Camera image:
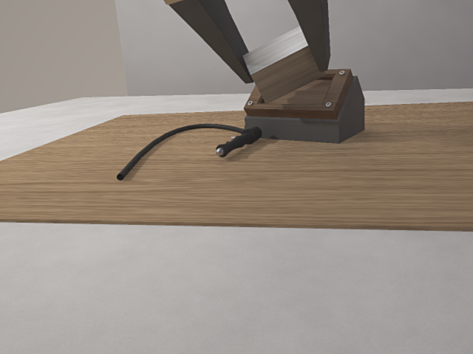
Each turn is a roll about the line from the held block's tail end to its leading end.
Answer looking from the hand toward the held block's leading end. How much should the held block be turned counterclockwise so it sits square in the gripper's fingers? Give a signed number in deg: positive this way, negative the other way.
-28
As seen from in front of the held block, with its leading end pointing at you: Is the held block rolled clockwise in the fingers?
Yes
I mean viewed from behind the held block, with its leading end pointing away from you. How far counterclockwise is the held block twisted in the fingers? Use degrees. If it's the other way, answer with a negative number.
28
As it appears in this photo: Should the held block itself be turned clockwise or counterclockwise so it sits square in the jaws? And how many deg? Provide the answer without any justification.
Clockwise, 28 degrees
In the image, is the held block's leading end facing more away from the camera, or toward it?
Away
